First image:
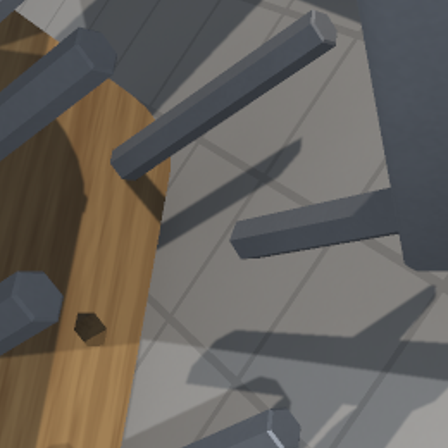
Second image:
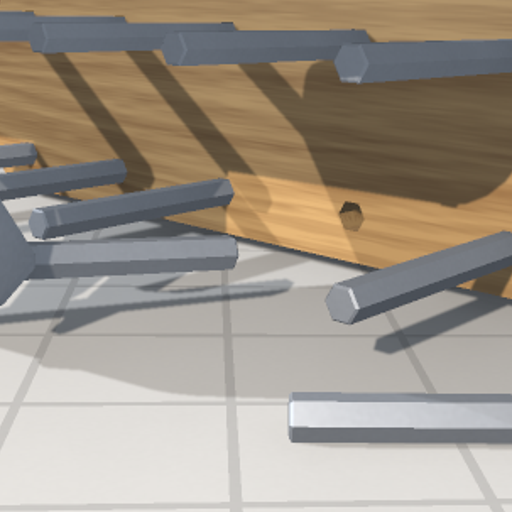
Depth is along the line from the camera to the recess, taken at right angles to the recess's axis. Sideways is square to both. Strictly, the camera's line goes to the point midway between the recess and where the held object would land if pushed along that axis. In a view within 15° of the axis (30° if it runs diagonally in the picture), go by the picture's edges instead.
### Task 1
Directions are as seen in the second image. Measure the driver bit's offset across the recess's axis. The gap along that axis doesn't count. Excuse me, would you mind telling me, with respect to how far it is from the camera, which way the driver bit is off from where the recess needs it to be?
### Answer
Too near the camera
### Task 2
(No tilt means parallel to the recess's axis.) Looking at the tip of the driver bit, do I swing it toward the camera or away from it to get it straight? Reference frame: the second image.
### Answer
Away
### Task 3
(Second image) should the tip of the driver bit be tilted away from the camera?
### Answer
yes
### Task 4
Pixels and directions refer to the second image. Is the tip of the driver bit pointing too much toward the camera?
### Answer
Yes
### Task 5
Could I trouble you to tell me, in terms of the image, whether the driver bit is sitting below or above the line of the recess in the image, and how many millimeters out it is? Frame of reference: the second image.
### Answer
Below, 1.1 mm
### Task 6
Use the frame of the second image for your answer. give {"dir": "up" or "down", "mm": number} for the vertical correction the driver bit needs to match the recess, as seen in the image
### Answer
{"dir": "up", "mm": 1.1}
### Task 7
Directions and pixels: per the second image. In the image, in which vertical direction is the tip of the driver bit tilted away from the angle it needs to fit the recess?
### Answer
Down
